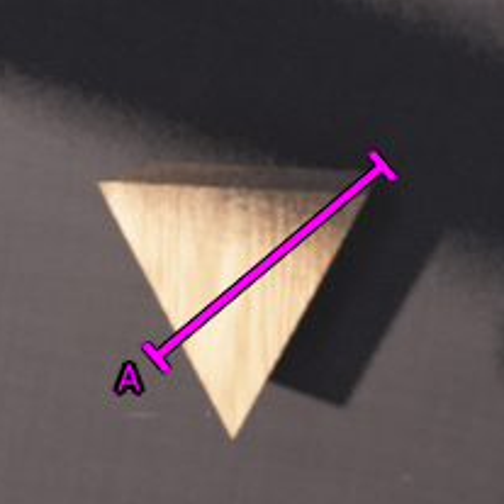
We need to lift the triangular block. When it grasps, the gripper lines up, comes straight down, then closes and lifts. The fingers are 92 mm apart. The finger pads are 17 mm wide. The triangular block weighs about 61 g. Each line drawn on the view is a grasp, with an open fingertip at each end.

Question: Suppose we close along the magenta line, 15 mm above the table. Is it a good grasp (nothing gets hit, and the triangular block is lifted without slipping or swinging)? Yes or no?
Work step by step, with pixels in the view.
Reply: Open fingertips: (156, 357) and (382, 165)
Way in: clear.
The fingers overlap it by 25 mm from their tips.
Width at the pads: 68 mm
Once gripped, the pads press on it about 10° from head-on.
Weight: about 61 g
Center of mass: (250, 256), 12 mm horizontally from the middle of where it's gripped
The pads can hold that.
Answer: Yes
